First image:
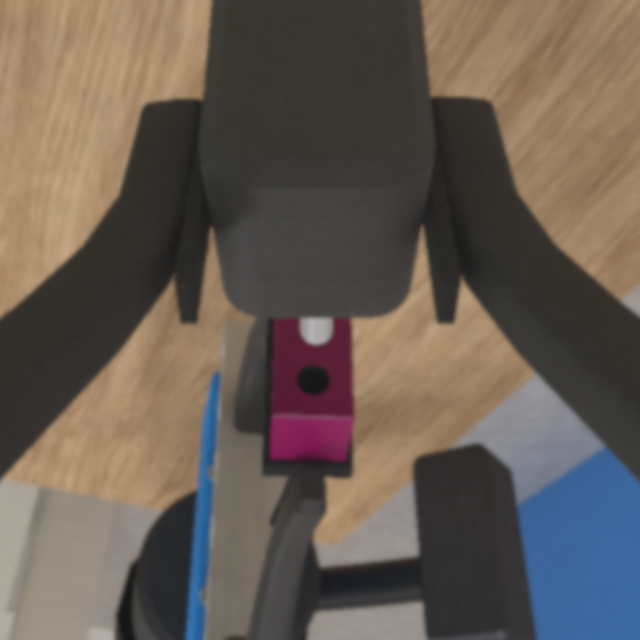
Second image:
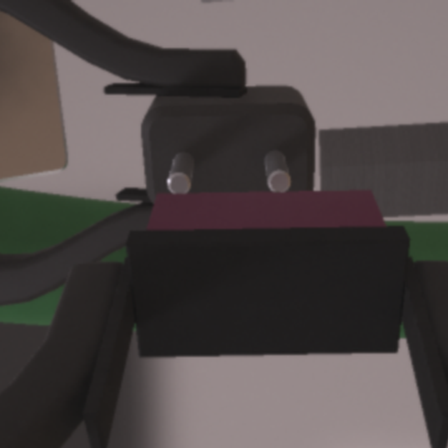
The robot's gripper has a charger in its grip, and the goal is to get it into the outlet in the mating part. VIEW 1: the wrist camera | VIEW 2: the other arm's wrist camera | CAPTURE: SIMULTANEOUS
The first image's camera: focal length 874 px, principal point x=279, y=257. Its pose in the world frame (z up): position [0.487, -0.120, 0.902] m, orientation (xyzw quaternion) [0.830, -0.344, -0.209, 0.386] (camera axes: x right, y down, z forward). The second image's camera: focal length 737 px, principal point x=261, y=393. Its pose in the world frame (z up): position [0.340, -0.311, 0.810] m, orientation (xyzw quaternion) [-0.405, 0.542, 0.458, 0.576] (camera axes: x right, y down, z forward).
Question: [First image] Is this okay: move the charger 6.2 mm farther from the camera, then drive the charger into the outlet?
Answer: No. Tilt the charger's rear end 3.1 degrees right, pivoting on its tip. Then make that move, and push it straight in.
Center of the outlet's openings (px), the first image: x=313, y=329
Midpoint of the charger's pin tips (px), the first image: x=316, y=272
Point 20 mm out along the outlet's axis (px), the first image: x=320, y=266
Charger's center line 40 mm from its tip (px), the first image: x=316, y=69
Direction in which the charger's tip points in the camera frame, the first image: [0.04, 0.54, 0.84]
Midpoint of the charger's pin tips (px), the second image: x=229, y=183
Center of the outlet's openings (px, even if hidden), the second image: x=264, y=233
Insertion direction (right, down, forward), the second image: [0.02, 0.56, -0.83]
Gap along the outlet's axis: 27.6 mm
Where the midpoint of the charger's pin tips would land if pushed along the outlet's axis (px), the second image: x=226, y=239
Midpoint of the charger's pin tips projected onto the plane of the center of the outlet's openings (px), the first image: x=307, y=361
